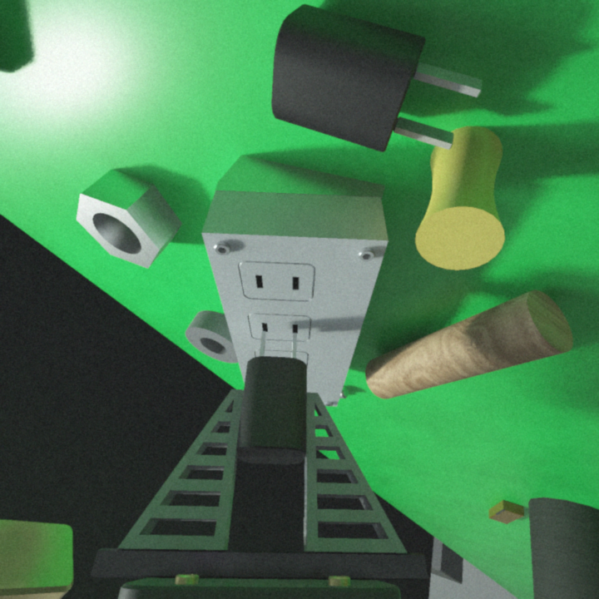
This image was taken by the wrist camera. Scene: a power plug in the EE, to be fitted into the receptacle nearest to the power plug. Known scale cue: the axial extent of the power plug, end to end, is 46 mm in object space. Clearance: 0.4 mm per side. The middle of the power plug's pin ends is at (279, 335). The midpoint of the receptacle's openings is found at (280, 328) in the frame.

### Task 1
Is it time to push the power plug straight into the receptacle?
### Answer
No. Turn the power plug 3.6° counterclockwise, as seen from its tail end. Then slide it straight in.
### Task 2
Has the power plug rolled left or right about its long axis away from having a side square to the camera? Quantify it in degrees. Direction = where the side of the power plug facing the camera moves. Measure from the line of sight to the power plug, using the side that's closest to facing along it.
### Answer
Left, 0.2°
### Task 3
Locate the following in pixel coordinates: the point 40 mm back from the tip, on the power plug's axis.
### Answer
(272, 436)
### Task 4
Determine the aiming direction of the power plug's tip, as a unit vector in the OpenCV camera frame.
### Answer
[0.02, -0.80, 0.60]
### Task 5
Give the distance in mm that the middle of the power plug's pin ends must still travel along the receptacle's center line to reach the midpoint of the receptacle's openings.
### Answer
3.4 mm
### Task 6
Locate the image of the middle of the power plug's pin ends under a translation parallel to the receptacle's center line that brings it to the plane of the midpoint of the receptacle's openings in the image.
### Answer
(279, 328)
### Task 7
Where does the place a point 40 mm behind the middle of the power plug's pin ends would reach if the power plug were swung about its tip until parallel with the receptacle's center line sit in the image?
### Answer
(270, 436)
